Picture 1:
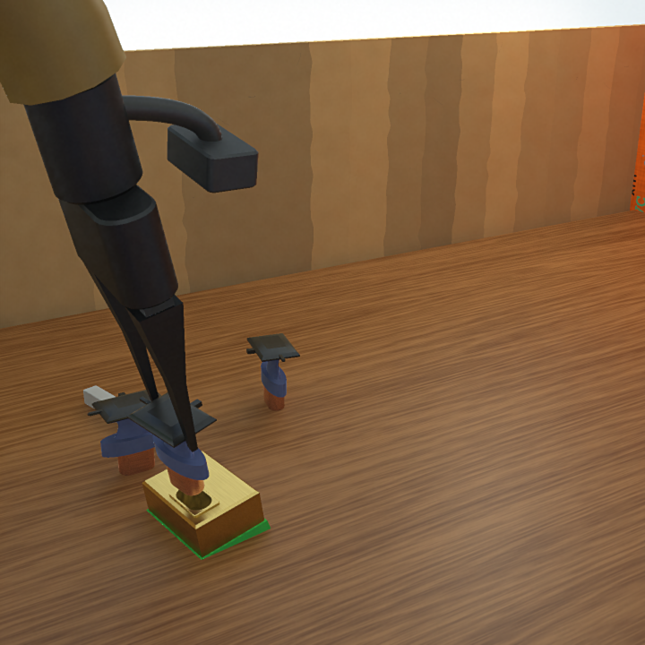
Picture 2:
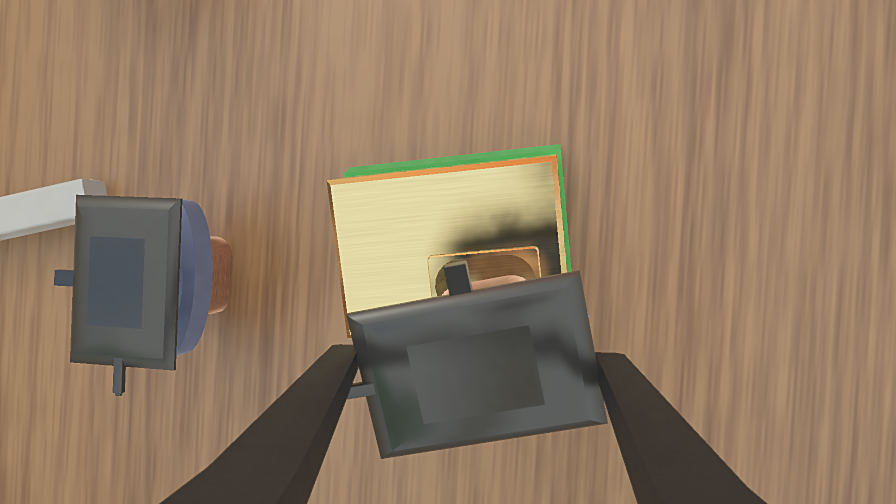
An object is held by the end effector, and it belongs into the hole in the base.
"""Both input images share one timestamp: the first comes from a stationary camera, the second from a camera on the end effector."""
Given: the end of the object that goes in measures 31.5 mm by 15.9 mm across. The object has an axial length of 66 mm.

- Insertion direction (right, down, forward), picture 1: [0.11, 0.88, 0.45]
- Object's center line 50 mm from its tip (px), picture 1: (174, 430)
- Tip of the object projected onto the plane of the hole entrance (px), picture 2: (491, 293)
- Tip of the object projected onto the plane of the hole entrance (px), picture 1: (191, 500)

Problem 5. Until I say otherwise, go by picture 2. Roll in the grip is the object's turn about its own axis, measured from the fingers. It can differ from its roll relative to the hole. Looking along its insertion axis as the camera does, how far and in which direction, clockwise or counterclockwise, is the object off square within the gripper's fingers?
It's 13.0° counterclockwise off square in the fingers.

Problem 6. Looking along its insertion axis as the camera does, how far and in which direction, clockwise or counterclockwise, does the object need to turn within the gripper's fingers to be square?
It needs to turn 13.0° clockwise in the fingers.

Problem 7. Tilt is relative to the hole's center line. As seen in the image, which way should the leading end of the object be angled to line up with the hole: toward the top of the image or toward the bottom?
bottom

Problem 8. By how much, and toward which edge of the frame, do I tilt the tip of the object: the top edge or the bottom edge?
1.9° toward the bottom edge

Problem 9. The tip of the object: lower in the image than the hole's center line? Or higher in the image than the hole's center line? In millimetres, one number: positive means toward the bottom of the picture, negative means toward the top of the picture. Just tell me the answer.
3

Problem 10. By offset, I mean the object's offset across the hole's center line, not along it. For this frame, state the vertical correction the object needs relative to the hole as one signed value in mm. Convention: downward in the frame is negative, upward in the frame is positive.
+3 mm
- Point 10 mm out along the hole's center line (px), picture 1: (191, 486)
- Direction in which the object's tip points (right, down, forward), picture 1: [0.11, 0.85, 0.51]
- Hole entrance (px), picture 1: (193, 497)
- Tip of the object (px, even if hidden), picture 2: (487, 303)
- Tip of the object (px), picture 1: (187, 484)
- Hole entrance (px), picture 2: (485, 284)

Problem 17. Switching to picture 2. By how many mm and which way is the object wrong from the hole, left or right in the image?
2 mm right

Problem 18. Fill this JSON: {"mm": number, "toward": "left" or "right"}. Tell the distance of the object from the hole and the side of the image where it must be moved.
{"mm": 2, "toward": "left"}

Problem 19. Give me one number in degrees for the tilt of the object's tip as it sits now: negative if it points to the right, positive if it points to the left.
+3.3°
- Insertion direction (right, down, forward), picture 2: [0.15, -0.15, 0.98]
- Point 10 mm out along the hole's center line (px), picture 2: (481, 290)

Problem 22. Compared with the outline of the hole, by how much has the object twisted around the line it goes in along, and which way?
Anticlockwise, 5.4°.

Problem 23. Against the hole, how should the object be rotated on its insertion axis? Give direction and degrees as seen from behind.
Clockwise 5.4°
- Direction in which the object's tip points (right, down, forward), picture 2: [0.09, -0.18, 0.98]
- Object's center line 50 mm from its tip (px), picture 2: (479, 353)
